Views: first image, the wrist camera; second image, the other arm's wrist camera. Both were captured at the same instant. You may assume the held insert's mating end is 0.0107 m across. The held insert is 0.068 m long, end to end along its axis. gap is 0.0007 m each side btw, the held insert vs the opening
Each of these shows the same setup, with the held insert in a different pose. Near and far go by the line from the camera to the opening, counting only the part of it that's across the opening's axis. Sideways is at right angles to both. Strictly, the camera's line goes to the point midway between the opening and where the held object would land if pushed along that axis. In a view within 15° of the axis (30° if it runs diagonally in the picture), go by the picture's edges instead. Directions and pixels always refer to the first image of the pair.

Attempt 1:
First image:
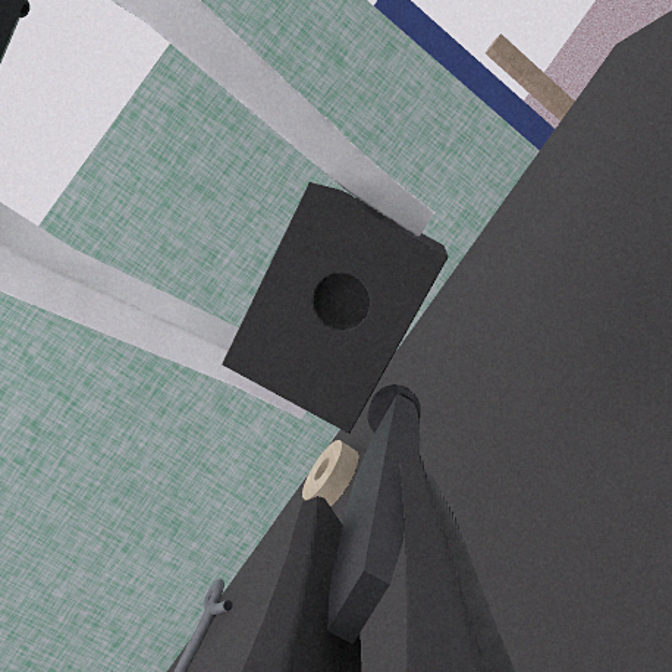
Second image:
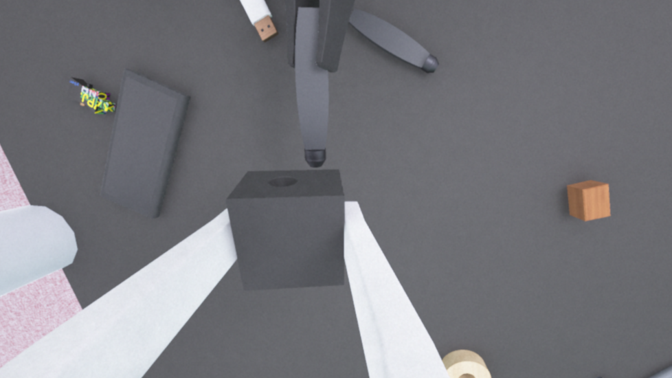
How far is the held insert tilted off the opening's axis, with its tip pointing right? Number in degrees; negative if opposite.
0
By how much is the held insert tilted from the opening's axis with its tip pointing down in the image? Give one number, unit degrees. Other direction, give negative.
0
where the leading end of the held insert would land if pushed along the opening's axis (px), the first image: (396, 403)
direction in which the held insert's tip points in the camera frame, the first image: [0.11, -0.20, 0.97]

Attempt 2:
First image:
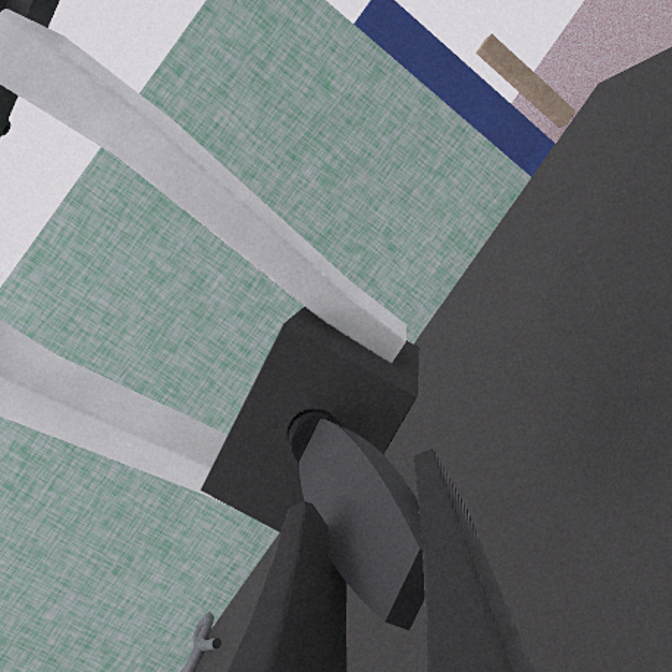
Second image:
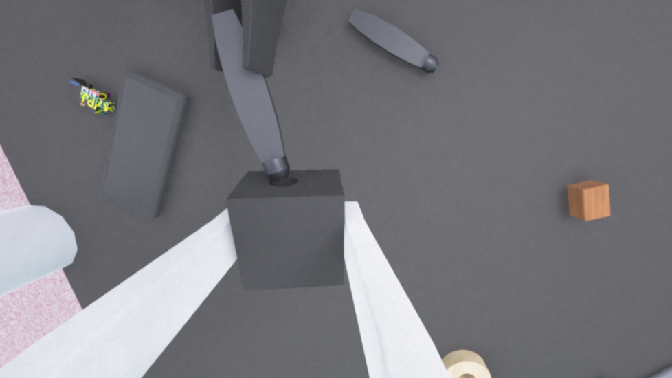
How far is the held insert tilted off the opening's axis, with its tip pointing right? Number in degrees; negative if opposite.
-15
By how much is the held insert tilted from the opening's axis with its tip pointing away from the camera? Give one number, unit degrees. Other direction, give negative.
+16
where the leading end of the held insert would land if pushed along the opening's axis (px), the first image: (311, 430)
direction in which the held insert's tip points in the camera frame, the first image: [-0.26, -0.08, 0.96]
